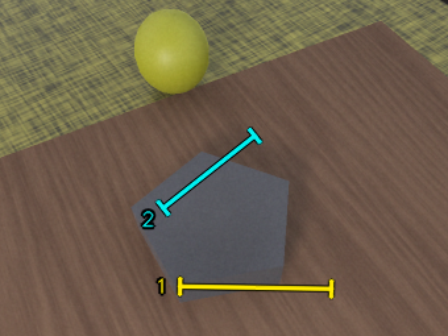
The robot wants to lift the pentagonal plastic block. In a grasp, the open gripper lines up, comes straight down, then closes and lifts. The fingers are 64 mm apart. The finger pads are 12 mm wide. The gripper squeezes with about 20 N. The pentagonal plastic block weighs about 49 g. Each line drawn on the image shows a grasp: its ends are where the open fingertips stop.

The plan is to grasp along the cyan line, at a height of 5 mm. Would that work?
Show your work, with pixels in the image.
Open fingertips: (163, 208) and (254, 135)
Way in: a finger hits the pentagonal plastic block at (167, 200).
Answer: No
